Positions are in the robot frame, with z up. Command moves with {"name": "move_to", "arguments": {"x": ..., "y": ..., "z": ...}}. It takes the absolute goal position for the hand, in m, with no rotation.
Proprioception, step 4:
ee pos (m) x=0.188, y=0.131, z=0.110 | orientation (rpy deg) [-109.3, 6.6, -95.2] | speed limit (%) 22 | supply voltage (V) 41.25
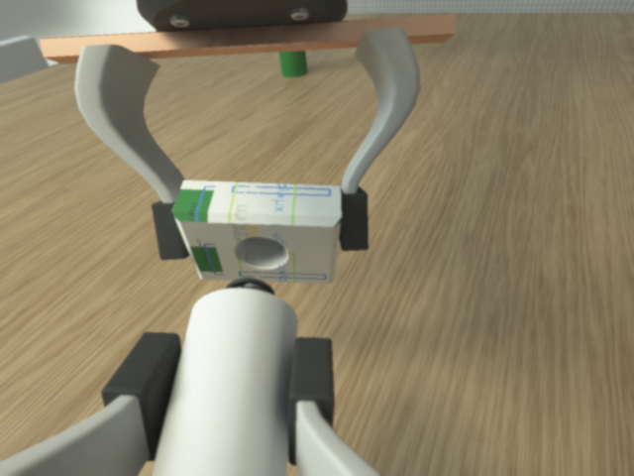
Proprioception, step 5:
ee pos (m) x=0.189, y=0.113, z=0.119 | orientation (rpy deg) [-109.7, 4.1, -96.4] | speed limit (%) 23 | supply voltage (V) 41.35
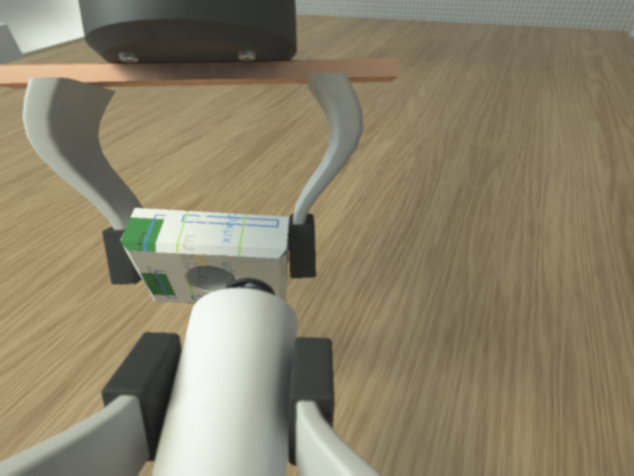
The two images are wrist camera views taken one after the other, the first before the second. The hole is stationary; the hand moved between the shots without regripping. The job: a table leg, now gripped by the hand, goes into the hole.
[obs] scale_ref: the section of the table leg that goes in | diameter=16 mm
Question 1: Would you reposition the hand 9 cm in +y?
{"name": "move_to", "arguments": {"x": 0.189, "y": 0.203, "z": 0.119}}
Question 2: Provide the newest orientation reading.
[-109.7, 4.1, -96.4]
